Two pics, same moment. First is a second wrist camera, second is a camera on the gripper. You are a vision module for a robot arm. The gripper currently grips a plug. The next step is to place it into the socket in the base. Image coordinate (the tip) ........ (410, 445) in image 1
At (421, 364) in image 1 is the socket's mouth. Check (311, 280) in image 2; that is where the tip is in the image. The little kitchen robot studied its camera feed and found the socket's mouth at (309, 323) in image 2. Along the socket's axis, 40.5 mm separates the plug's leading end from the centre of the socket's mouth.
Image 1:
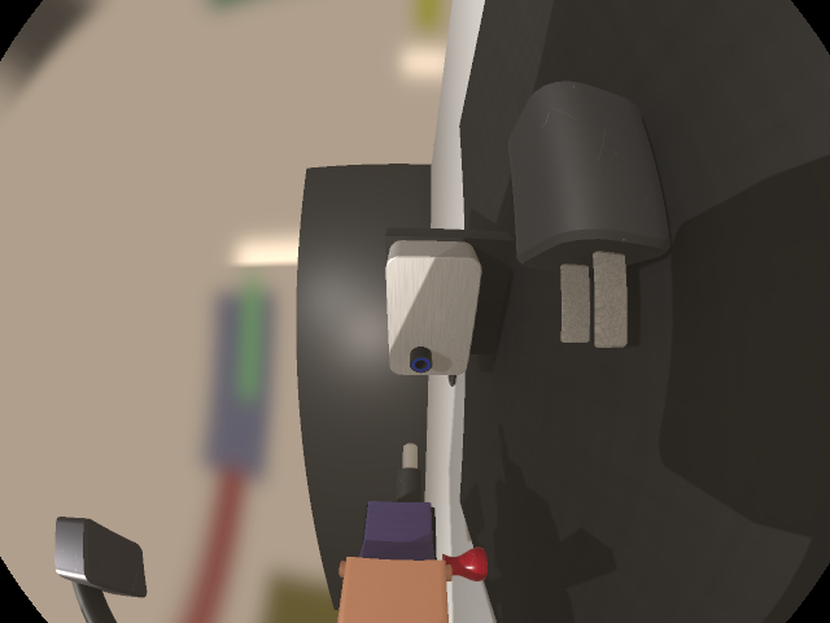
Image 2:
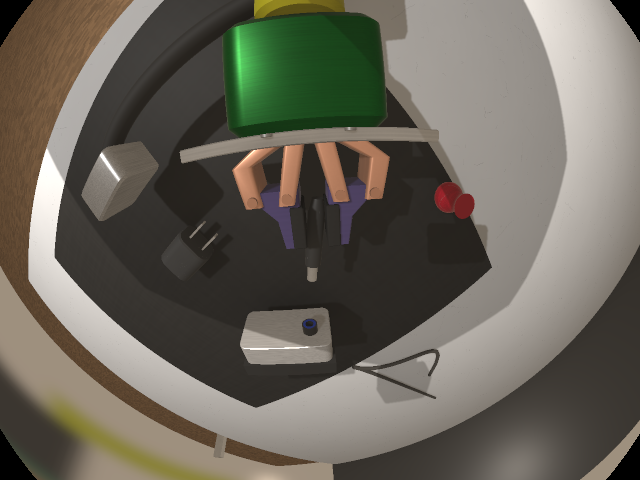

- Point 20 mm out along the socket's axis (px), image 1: (421, 397)
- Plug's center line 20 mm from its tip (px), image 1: (409, 494)
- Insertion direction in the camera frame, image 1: [0.00, -0.54, 0.84]
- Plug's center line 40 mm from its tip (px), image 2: (316, 213)
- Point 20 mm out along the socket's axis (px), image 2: (306, 302)
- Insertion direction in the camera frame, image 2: [0.07, 0.90, 0.43]
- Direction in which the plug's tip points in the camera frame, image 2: [-0.08, 0.90, 0.42]
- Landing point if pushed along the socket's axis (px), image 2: (317, 327)
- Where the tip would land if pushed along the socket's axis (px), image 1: (411, 372)

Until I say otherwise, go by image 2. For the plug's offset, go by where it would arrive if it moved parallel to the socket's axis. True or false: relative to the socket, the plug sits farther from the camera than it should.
False

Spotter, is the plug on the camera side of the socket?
Yes
